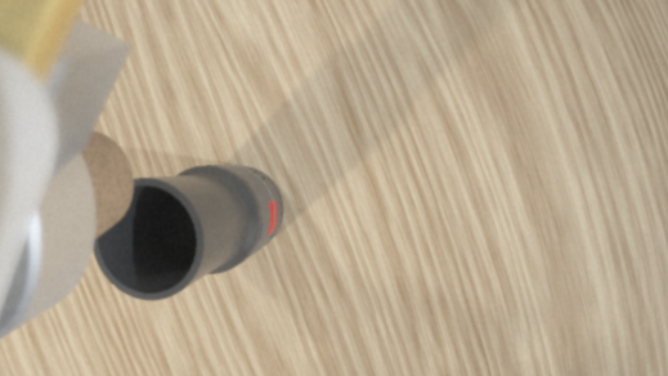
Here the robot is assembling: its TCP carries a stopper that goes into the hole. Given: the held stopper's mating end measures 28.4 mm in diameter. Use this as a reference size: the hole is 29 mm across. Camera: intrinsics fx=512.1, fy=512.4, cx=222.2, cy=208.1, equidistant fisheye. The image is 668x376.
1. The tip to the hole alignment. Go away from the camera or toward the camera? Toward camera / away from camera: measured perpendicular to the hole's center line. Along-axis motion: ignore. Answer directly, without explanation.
toward
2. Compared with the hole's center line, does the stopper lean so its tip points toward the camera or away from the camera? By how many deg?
1.5° toward
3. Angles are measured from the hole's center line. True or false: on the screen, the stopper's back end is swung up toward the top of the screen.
False
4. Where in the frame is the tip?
[88, 181]
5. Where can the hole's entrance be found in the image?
[145, 240]
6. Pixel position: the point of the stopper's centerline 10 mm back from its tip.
[63, 187]
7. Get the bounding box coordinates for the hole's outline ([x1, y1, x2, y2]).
[97, 185, 196, 293]
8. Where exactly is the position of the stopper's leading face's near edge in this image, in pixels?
[132, 171]
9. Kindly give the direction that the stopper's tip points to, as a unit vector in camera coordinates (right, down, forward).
[0.28, -0.18, 0.94]
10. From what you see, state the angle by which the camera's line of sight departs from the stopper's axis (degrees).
32.2
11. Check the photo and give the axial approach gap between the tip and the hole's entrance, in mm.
22
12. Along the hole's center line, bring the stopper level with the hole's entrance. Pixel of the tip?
[130, 178]
